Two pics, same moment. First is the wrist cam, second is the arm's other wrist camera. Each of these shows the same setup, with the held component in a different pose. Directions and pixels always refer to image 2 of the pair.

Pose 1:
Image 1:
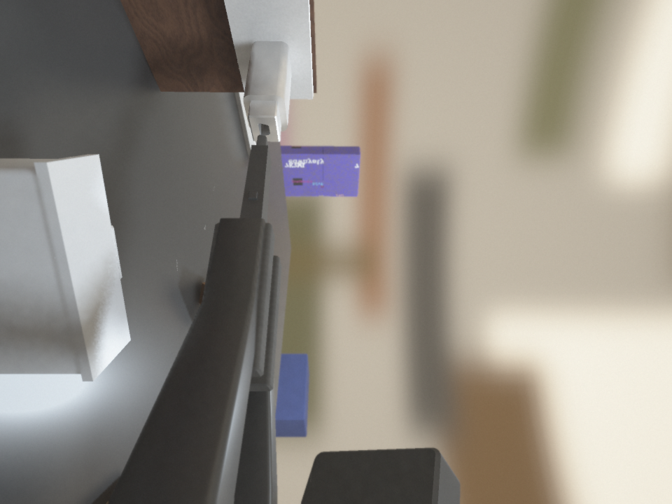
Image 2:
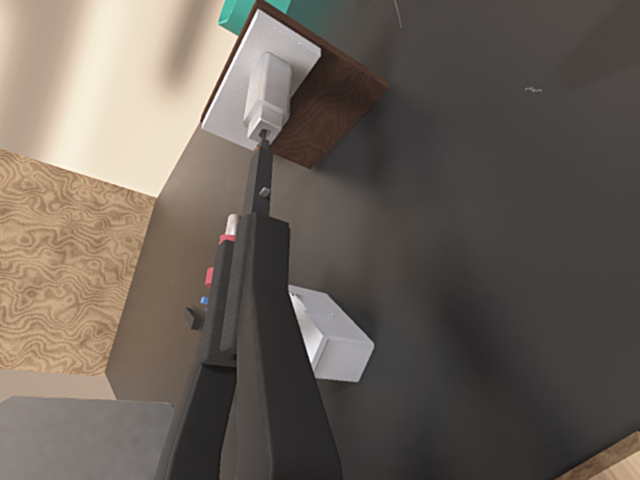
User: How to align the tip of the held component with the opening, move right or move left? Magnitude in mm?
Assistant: 0.0 mm
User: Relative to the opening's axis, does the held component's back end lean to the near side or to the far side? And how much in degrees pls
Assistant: 0°
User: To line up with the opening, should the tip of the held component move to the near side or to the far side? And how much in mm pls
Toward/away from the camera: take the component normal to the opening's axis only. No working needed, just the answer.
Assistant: 0.0 mm
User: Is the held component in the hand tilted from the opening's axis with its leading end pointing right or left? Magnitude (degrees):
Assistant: 0°
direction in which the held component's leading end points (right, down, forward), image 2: [0.00, -0.88, 0.48]

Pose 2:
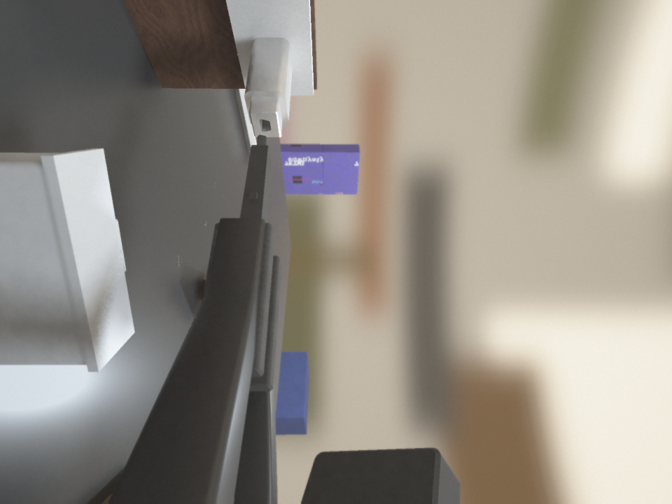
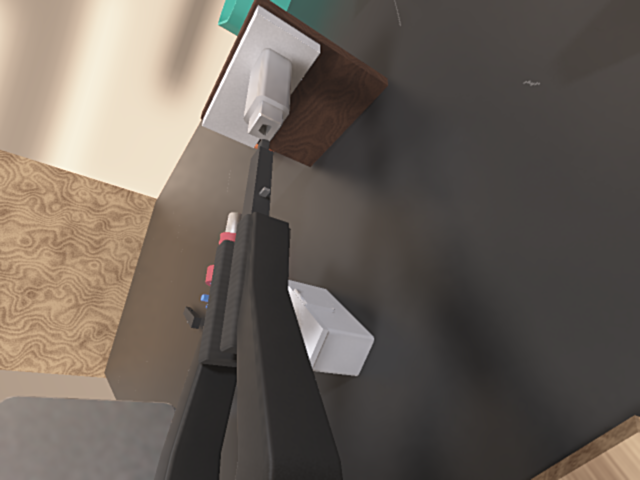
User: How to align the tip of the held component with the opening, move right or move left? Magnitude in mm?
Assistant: left, 0.1 mm
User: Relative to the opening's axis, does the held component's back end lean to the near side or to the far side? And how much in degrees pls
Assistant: 0°
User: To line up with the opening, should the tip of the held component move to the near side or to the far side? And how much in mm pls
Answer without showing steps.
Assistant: near side, 0.2 mm
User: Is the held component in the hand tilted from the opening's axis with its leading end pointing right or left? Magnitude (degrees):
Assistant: 0°
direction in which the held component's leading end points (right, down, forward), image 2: [0.00, -0.88, 0.48]

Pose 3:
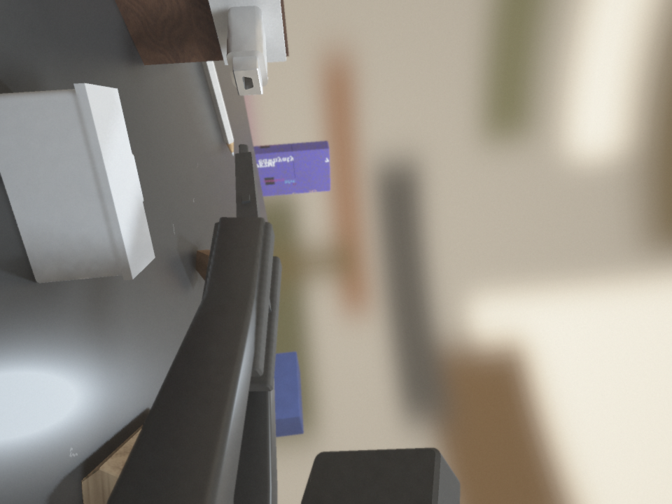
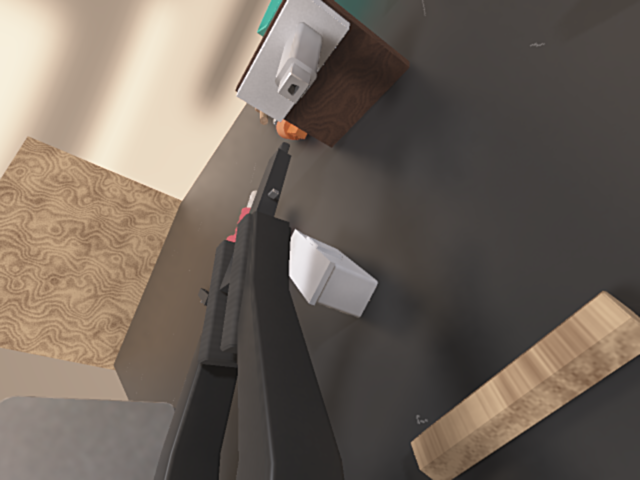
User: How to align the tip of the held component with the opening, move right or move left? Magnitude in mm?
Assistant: left, 1.4 mm
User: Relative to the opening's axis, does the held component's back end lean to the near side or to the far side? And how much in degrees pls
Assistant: far side, 3°
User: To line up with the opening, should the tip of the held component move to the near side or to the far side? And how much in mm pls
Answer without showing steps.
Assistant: near side, 0.4 mm
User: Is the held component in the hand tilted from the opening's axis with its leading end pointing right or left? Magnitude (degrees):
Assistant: right, 4°
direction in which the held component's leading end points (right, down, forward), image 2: [0.18, -0.84, 0.51]

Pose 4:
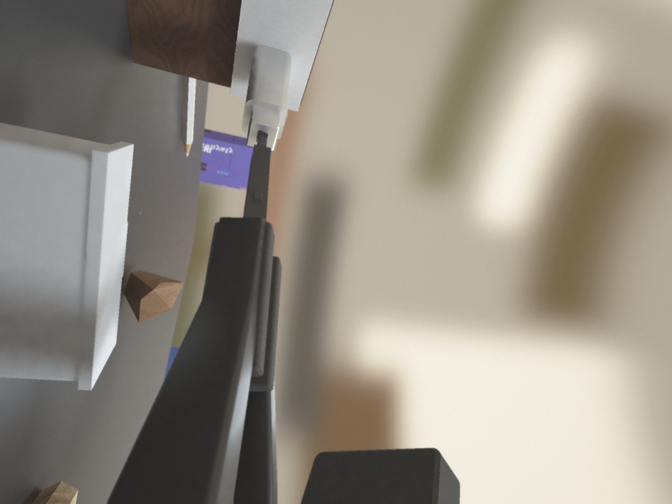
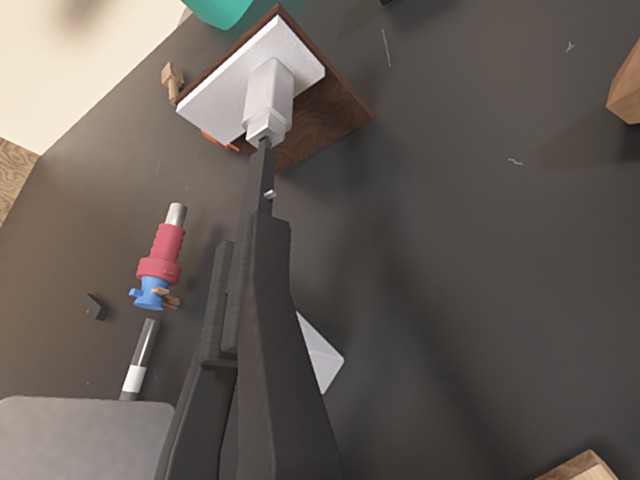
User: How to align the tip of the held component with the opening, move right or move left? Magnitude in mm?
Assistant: 0.0 mm
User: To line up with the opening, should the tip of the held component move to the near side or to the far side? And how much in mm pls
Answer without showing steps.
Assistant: far side, 0.2 mm
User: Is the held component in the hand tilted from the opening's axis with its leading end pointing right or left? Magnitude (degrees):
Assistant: right, 1°
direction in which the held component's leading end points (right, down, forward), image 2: [0.01, -0.88, 0.48]

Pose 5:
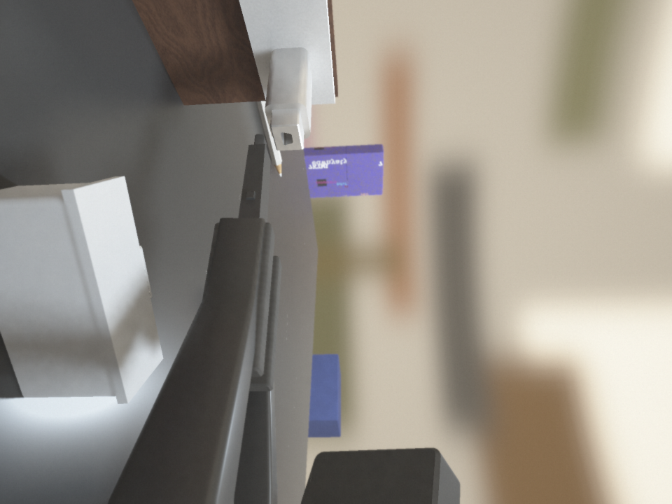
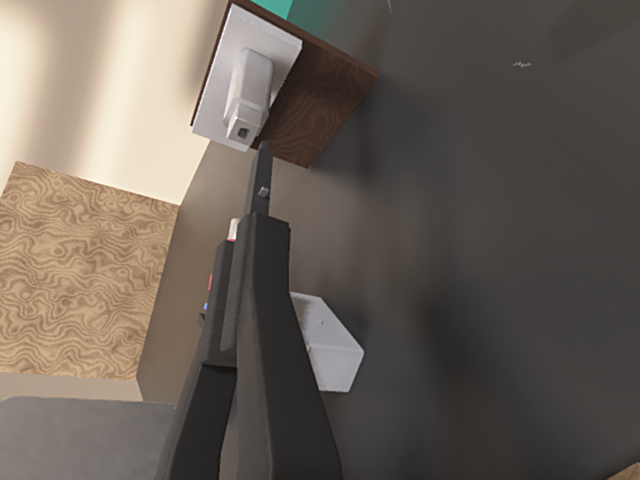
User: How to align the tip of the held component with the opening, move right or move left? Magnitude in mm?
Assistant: left, 7.1 mm
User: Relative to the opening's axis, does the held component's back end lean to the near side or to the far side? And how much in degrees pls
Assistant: near side, 1°
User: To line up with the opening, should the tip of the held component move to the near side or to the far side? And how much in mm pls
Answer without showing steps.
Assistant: near side, 2.7 mm
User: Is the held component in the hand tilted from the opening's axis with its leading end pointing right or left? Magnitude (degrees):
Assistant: right, 1°
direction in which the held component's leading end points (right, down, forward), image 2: [0.01, -0.87, 0.49]
